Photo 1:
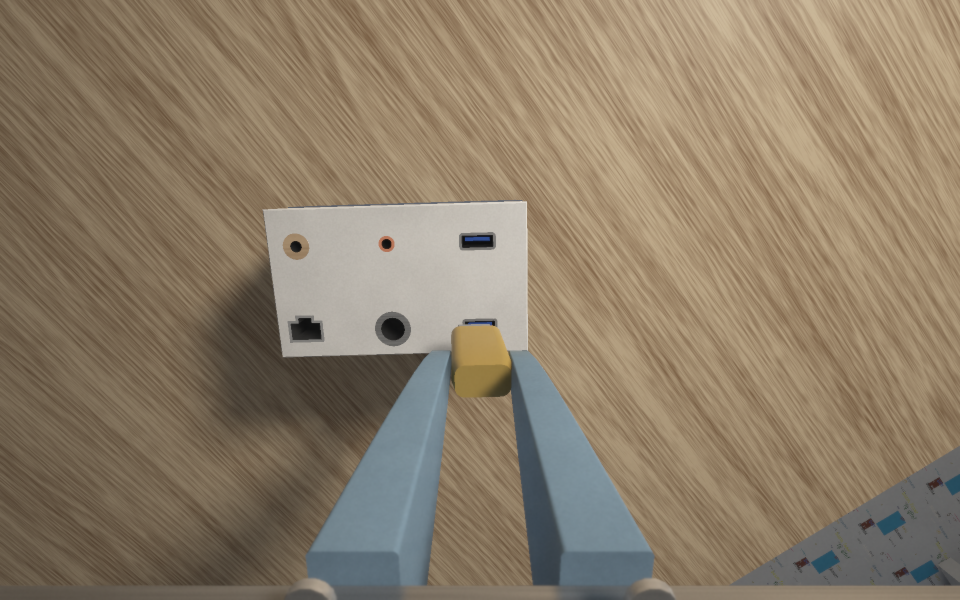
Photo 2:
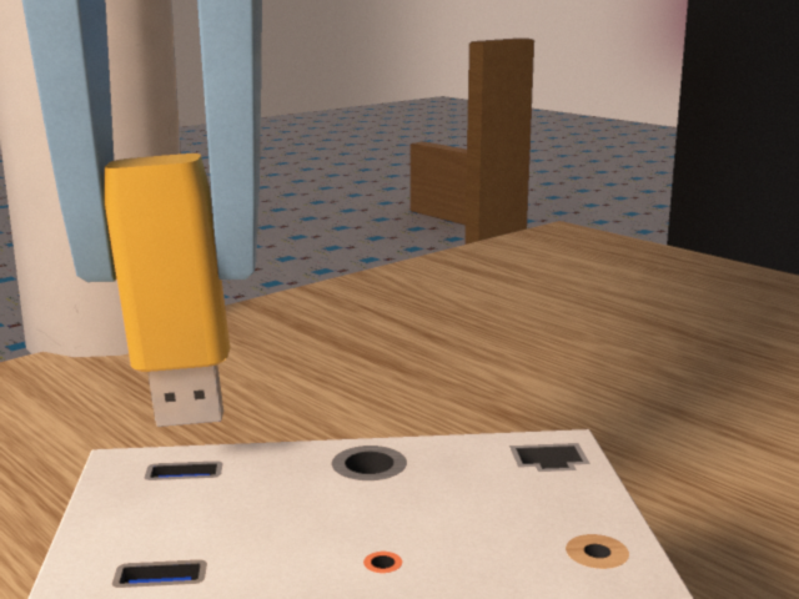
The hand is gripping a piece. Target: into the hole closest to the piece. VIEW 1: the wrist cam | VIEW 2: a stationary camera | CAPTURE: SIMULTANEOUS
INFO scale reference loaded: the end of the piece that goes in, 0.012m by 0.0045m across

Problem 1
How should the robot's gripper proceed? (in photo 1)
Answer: Swing the piece's back end 4° left, pivoting on its tip. Shift the piece 2.3 mm right and 2.2 mm away from the camera. Then slide it straight in.
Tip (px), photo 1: (474, 329)
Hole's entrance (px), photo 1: (480, 326)
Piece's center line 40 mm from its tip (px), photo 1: (481, 369)
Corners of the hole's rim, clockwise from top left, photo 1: (464, 321), (495, 320), (495, 331), (465, 332)
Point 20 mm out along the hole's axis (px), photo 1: (479, 342)
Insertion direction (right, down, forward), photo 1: [0.00, -0.22, 0.98]
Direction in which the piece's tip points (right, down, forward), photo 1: [-0.06, -0.23, 0.97]
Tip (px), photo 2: (190, 419)
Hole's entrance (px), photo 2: (184, 470)
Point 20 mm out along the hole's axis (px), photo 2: (176, 373)
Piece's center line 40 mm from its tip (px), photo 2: (160, 208)
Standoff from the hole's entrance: 11.7 mm
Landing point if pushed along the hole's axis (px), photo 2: (194, 475)
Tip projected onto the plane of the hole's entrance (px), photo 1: (474, 321)
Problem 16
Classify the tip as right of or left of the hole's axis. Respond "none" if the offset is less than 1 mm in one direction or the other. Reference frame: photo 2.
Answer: Right
